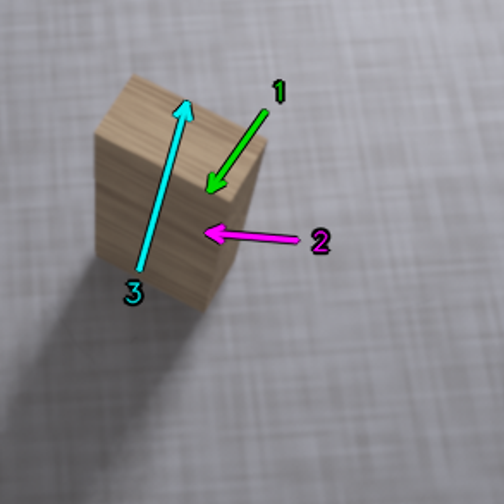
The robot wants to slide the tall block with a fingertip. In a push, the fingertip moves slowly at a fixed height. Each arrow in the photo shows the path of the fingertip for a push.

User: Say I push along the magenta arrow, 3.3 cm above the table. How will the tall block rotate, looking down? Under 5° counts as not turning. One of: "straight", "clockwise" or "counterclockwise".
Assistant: straight
